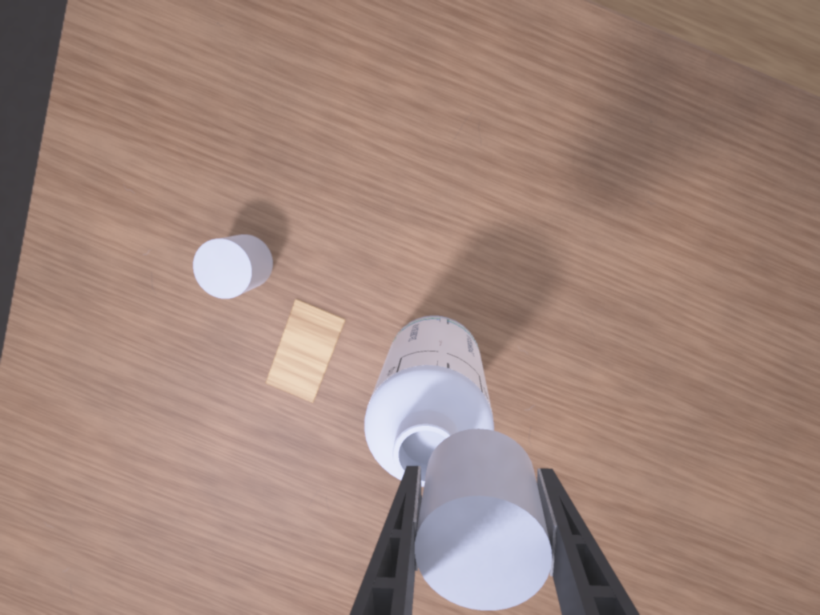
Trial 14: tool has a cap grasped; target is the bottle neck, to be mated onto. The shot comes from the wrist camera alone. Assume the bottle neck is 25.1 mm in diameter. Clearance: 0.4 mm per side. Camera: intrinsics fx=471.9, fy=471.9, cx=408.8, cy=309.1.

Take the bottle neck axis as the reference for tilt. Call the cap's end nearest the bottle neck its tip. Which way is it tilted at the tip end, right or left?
right

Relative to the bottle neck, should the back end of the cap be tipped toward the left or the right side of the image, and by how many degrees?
Toward the right side, 2.9 degrees

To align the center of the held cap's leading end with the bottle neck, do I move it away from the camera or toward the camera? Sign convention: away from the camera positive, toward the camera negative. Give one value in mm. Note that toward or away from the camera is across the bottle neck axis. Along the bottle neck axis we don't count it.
13.0
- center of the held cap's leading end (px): (479, 476)
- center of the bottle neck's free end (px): (426, 456)
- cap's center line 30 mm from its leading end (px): (481, 553)
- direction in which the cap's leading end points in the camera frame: [0.13, -0.25, 0.96]
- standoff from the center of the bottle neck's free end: 32.7 mm
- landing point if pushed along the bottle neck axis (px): (473, 423)
